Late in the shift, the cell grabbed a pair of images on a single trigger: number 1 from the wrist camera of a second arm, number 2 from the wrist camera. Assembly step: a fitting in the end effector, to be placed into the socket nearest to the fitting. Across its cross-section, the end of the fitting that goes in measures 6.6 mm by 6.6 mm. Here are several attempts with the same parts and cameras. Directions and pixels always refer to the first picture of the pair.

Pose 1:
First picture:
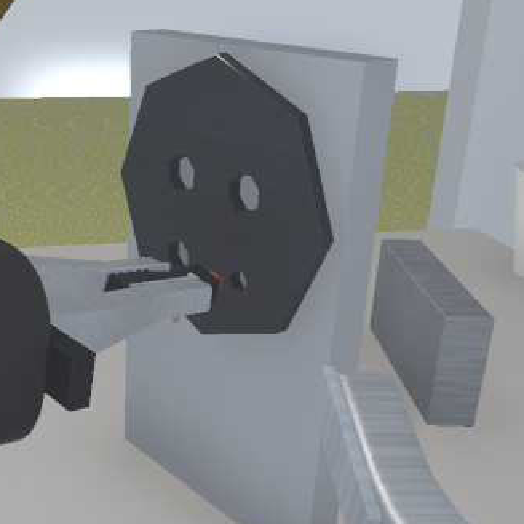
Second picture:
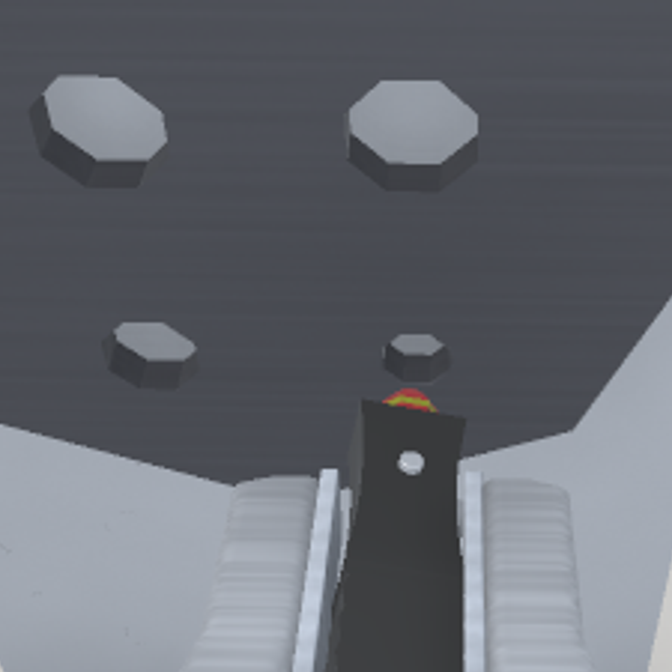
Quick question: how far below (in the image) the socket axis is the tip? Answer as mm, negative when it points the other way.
-1.7
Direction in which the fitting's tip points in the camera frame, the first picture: [0.80, -0.08, 0.60]

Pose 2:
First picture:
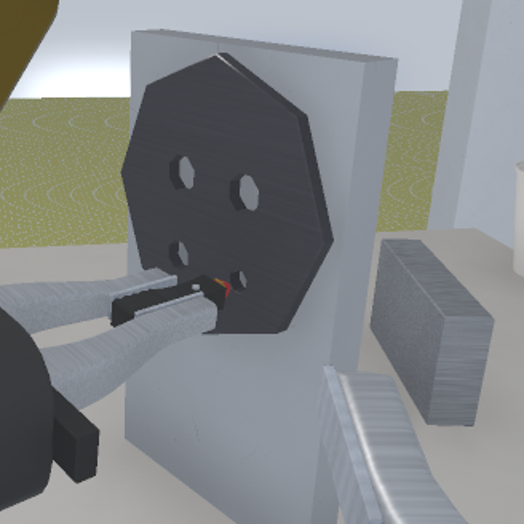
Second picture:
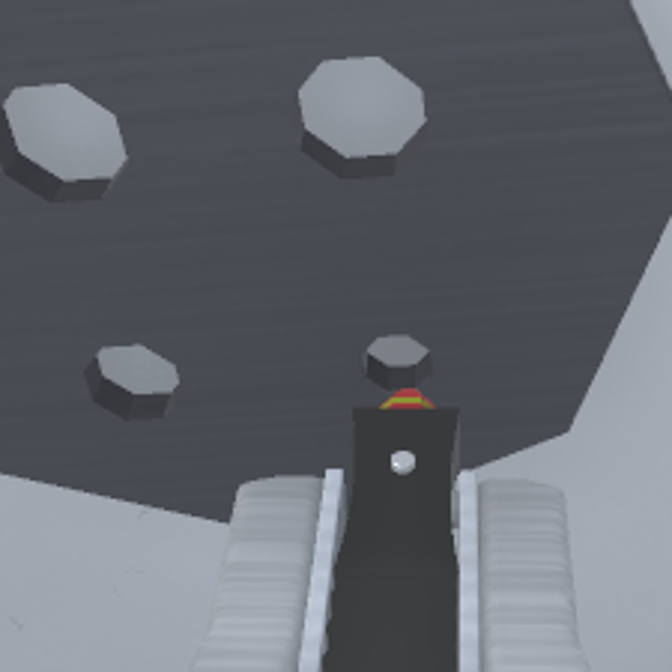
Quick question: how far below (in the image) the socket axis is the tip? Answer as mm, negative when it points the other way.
0.8
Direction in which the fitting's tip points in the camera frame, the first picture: [0.81, -0.21, 0.55]

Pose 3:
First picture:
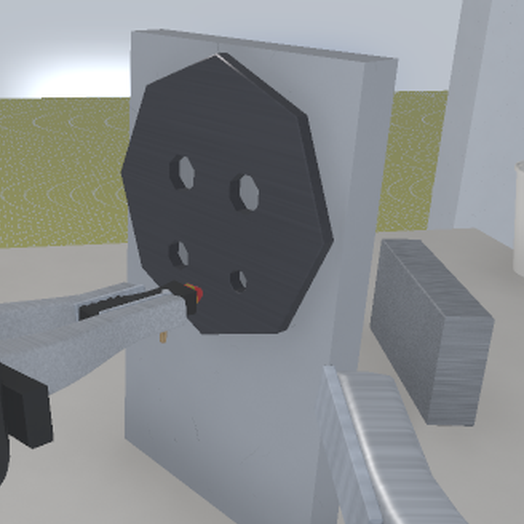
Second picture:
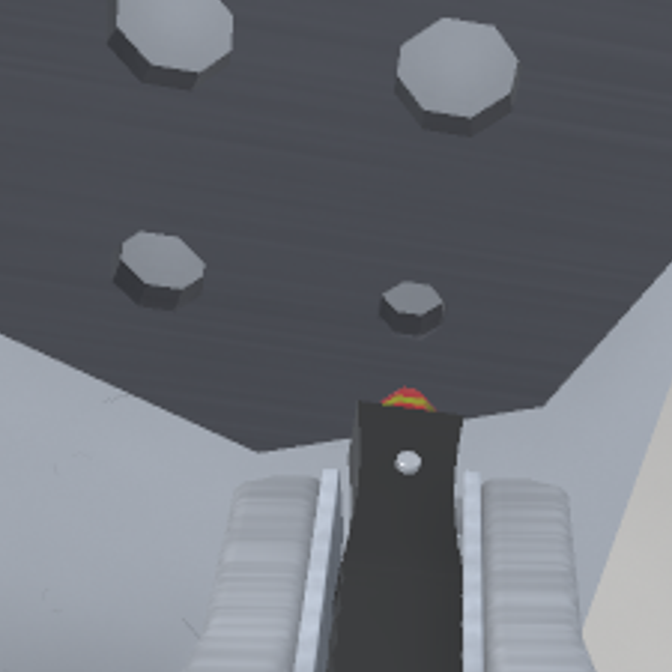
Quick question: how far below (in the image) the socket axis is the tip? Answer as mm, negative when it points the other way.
-0.2
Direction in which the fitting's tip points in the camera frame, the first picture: [0.80, -0.21, 0.56]
